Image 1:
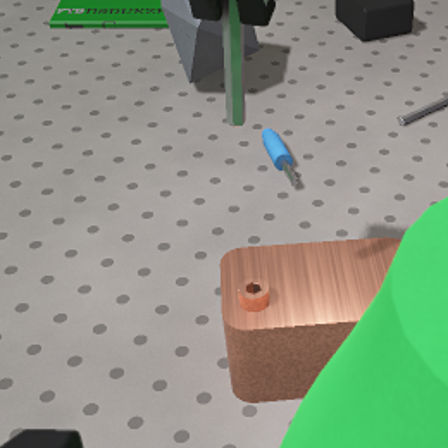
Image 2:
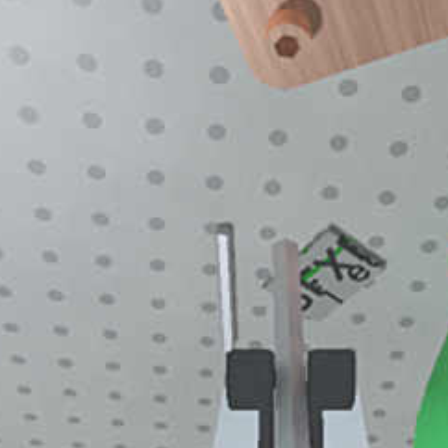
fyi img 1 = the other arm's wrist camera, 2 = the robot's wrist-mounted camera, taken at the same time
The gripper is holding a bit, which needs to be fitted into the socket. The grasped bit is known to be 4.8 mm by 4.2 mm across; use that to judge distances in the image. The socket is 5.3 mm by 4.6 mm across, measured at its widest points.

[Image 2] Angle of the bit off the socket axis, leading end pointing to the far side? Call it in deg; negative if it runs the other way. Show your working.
If it were straight, the bit would be seen about 41° from end-on
It's seen about 37° from end-on
Its tail end leans 41 - 37 = 4° to the near side, so its leading end points to the far side
Answer: 4
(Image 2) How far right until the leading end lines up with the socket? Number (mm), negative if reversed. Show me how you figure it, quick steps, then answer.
Leading end at (285, 249), socket at (287, 47)
Gap along the axis ≈ 58.6 mm
Pushed straight in, it lands at (286, 55)
Its miss has a component of 1.0 px left
Scale that way ≈ 4.92 px/mm
Offset = 1.0 / 4.92 = 0.2 mm
Answer: 0.2
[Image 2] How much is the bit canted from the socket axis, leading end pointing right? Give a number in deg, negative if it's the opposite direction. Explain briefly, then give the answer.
Leading end at (285, 249)
30 mm back along its center line: (290, 382)
If it were straight, that would be at (284, 391)
The difference has a component of 6.3 px right
At about 7.09 px/mm, that's 6.3 / 7.09 = 0.9 mm
Its tail end leans asin(0.9 / 30) = 2° that way, so its leading end points left
Answer: -2
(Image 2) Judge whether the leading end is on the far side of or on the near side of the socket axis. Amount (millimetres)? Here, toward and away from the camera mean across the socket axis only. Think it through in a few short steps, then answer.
Image 2: leading end at (285, 249), socket at (287, 47)
Image 1: leading end at (236, 123), socket at (253, 288)
Let g be the gap along the axis, d the offset away from image 2's camera, and s the offset to the right in image 2
s ≈ -0.2 mm
In image 2 it looks 30.1 mm out along the axis: 0.49 g + 0.87 d = 30.1
In image 1 it looks 41.9 mm out along the axis: 0.73 g - 0.64 d - 0.24 s = 41.9
Solving: g = 58.7 mm, d = 1.5 mm
Answer: far side, 1.5 mm
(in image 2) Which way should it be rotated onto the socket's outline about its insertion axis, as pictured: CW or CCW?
CCW
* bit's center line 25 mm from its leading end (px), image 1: (232, 21)
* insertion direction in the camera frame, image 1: [-0.02, 0.69, 0.73]
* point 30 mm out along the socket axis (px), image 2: (286, 135)
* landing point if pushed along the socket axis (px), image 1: (251, 291)
